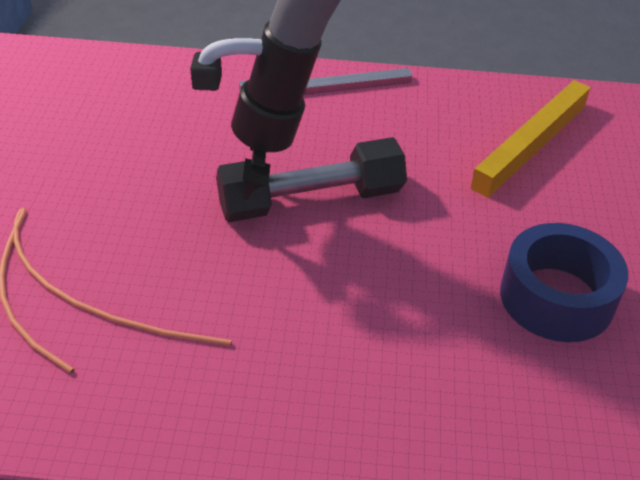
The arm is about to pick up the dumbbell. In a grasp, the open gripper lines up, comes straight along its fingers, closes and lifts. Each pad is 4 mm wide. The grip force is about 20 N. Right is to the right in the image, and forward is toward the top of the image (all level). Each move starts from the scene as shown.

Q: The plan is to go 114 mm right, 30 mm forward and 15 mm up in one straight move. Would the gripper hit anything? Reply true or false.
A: false

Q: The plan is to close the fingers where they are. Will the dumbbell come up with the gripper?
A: No.
